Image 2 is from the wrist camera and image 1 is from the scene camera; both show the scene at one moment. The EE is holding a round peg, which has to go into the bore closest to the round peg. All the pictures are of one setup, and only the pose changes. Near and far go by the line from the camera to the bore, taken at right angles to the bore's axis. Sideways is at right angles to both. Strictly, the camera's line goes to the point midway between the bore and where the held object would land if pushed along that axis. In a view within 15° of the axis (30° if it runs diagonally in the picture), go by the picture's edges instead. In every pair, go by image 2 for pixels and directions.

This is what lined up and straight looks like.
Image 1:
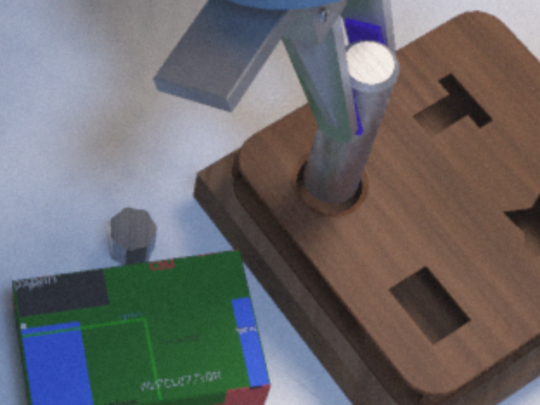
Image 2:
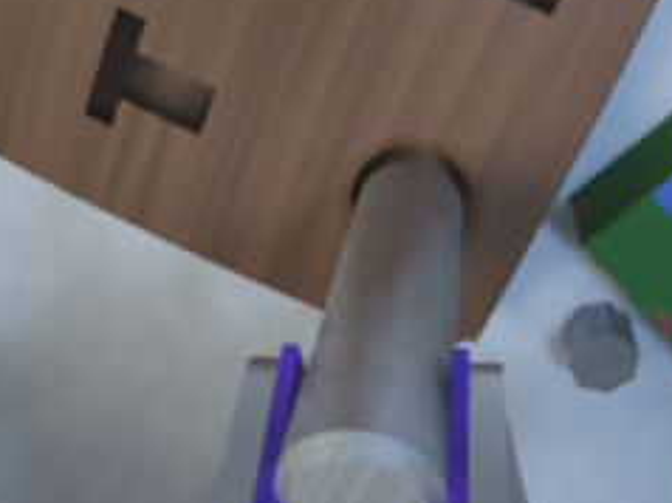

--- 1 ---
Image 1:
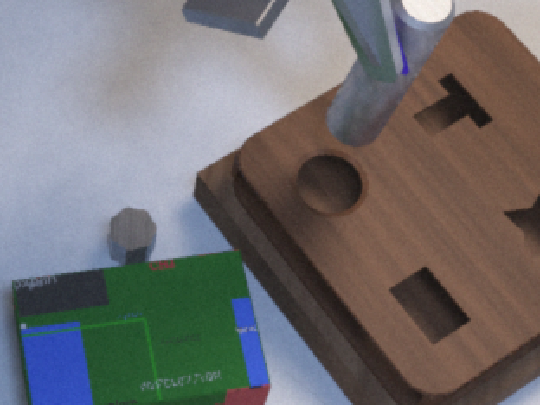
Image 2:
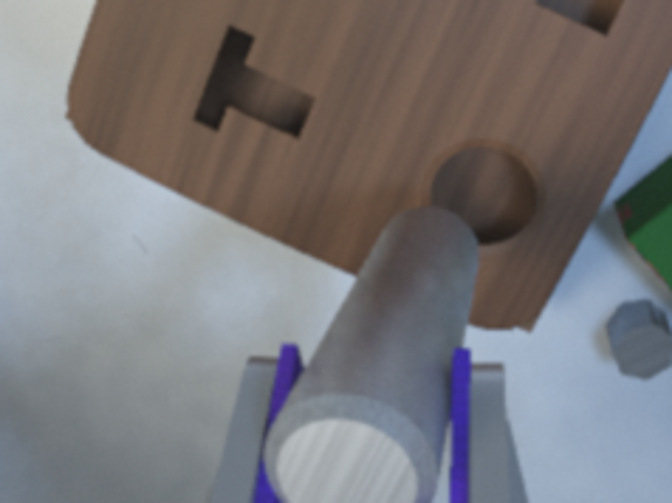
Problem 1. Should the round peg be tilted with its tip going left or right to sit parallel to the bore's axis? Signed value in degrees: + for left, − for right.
+3
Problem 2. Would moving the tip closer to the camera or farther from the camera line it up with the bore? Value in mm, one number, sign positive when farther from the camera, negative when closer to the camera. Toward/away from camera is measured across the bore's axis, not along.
-2.1
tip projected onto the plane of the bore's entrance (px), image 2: [438, 202]

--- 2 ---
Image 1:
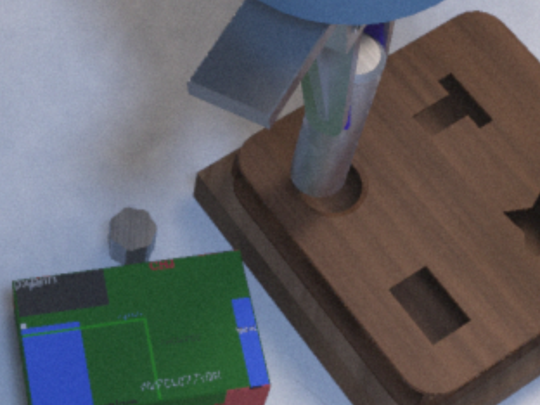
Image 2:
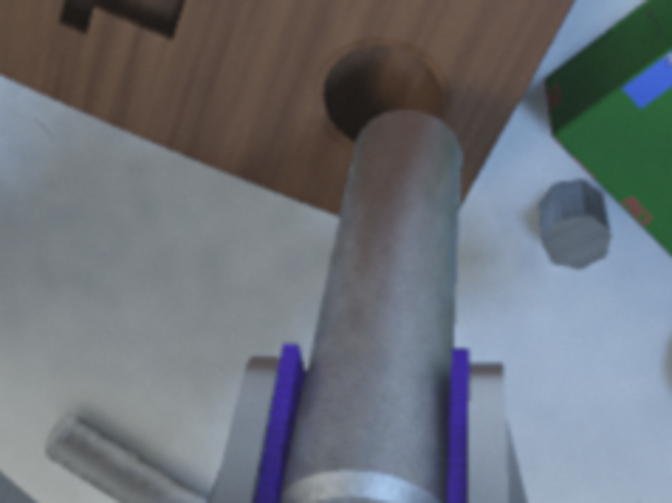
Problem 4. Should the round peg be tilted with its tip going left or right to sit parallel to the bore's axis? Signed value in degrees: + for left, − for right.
0
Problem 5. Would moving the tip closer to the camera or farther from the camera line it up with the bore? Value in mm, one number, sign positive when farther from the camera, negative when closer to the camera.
-2.6
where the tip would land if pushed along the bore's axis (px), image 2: [412, 118]

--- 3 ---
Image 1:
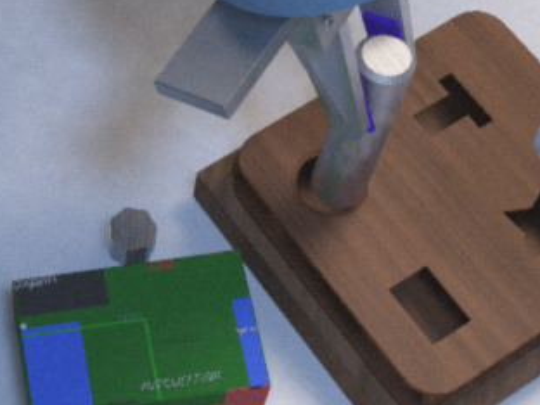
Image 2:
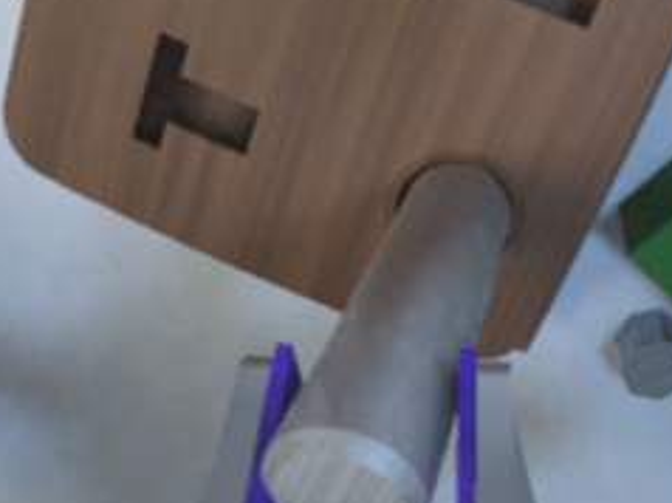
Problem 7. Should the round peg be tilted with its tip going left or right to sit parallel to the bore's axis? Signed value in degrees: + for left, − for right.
+4
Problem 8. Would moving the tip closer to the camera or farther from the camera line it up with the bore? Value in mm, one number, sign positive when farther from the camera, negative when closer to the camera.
+3.4
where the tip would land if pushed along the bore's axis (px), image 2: [460, 202]

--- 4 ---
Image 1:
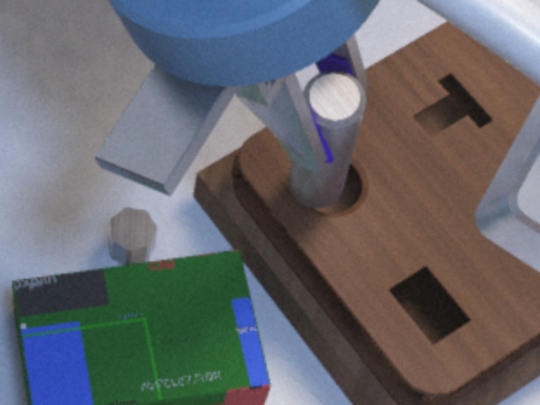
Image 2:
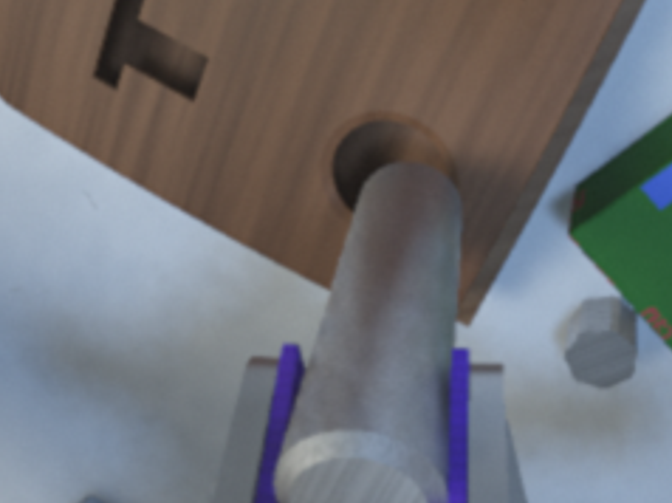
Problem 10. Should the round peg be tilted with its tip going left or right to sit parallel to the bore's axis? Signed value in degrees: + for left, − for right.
-8
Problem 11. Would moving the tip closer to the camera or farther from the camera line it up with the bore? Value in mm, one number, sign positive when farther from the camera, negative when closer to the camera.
-0.4
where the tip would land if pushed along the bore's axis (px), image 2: [415, 197]
